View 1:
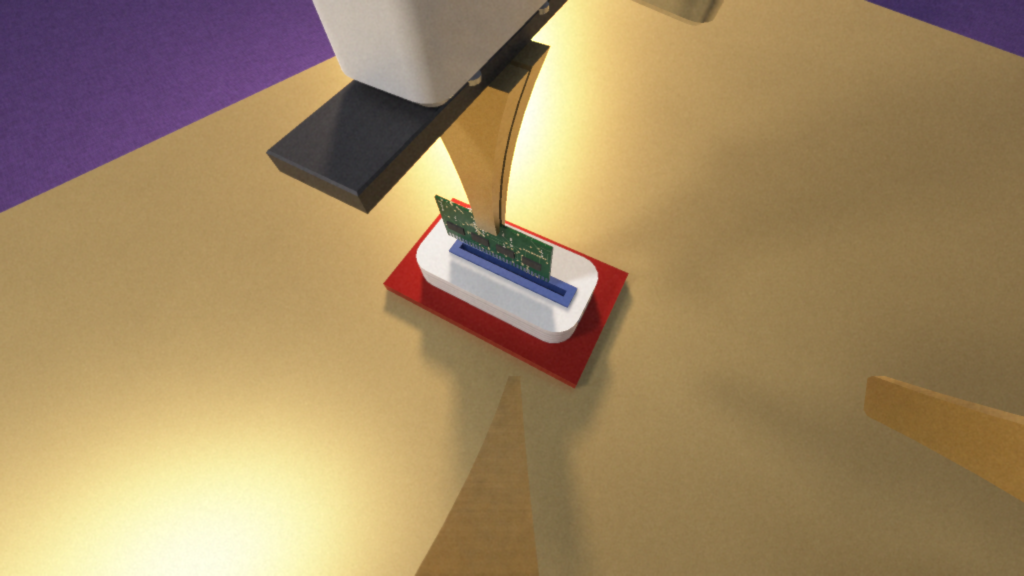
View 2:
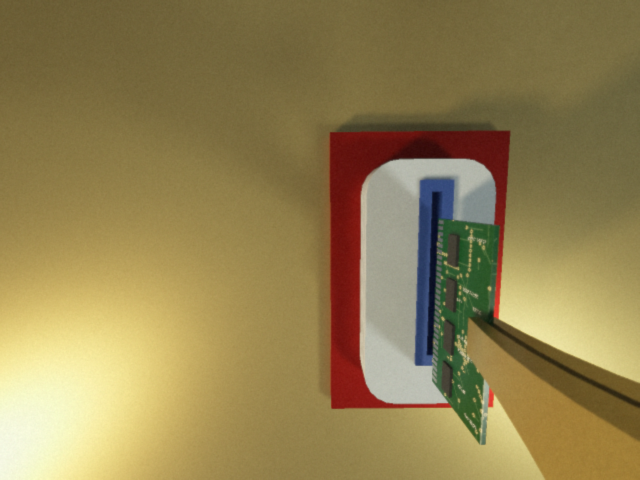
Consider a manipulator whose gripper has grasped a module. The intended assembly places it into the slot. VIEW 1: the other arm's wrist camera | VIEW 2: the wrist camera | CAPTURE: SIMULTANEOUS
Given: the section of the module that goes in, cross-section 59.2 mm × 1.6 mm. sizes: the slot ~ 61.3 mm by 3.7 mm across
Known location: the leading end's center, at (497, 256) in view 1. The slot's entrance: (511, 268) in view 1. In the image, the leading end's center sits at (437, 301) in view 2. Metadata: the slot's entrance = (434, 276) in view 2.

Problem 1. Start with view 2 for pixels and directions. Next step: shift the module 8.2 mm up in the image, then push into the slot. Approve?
Not yet. Tilt the module's tail end 4° left, pivoting on its leading end. Then make that move, and push it straight in.
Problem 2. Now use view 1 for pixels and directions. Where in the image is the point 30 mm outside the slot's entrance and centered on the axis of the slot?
(510, 233)
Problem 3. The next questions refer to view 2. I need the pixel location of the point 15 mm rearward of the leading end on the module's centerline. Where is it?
(457, 316)
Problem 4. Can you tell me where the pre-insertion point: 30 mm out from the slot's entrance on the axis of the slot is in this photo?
(472, 301)
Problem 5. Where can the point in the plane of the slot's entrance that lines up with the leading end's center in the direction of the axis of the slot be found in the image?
(432, 298)
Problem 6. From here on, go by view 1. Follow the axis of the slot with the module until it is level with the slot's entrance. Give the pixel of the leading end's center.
(497, 261)
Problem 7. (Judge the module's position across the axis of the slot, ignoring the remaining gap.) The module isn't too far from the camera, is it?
Yes, it is.
